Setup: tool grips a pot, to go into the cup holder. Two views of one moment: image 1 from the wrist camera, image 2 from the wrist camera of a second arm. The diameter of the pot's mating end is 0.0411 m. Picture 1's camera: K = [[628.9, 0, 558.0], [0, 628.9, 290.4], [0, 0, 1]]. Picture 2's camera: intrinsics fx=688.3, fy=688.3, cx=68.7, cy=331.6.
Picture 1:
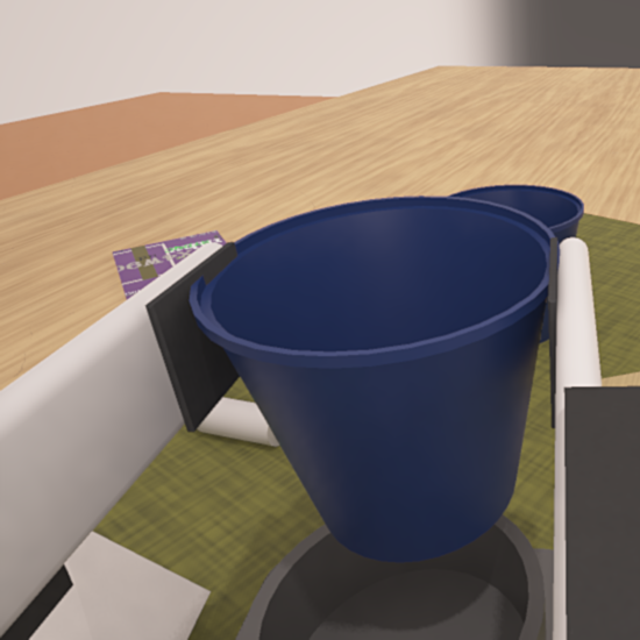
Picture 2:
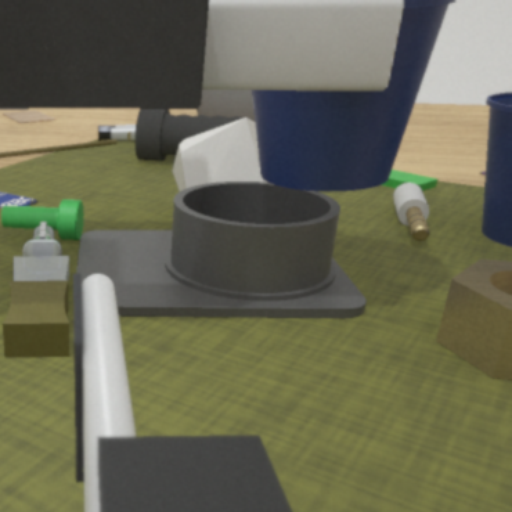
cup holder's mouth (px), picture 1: (398, 599)
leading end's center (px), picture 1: (421, 481)
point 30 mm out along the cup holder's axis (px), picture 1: (376, 481)
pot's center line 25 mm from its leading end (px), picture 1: (406, 388)
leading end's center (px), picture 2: (323, 175)
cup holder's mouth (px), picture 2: (255, 201)
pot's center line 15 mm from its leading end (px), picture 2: (328, 130)
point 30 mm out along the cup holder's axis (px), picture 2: (264, 112)
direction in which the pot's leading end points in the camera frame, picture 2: [0.06, 0.89, 0.45]
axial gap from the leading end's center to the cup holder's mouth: 9.7 mm
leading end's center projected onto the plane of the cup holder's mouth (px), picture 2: (318, 202)
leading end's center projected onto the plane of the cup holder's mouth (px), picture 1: (426, 514)

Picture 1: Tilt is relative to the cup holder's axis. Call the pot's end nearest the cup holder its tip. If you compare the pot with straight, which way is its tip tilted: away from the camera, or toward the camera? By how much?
Away from the camera, 2 degrees

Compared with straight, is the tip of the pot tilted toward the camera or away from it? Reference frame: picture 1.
The tip is tilted 2° away from the camera.

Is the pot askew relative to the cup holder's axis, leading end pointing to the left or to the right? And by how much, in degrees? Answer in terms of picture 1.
1° right

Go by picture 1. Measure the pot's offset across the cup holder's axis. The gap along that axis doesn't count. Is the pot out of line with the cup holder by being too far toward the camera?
No

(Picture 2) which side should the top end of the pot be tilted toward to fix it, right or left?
right

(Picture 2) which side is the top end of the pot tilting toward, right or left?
left
